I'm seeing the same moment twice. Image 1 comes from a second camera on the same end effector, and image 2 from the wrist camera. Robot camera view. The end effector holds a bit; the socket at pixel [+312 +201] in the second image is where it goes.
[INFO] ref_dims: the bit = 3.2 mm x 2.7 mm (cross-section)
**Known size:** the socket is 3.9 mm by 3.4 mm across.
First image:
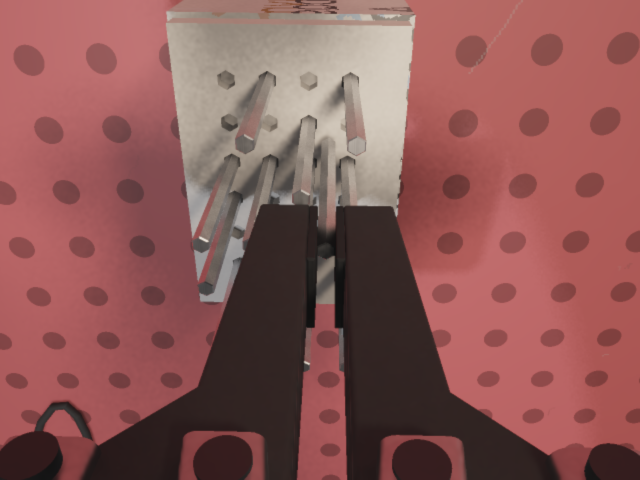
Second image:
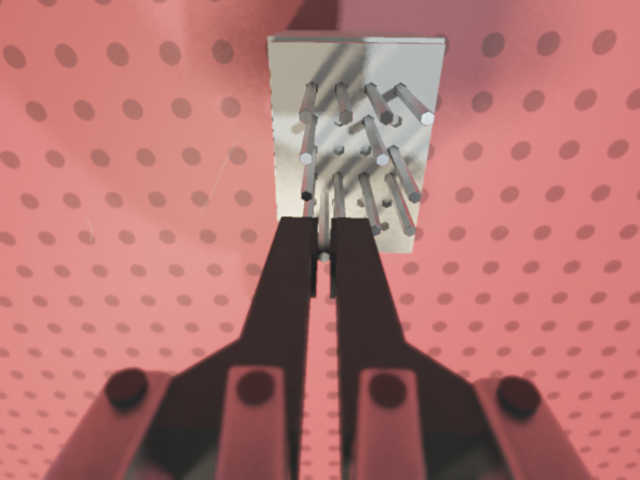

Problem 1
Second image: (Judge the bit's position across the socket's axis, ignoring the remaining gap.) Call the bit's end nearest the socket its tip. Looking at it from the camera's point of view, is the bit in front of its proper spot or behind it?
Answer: front
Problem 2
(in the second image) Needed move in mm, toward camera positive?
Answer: -3.5 mm
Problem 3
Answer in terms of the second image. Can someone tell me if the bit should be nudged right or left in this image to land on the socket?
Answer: It should be nudged left.
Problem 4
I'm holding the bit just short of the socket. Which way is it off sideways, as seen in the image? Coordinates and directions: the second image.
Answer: Right.
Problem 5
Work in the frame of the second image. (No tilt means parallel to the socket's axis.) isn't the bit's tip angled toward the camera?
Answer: no
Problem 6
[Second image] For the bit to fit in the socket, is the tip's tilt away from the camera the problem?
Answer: Yes
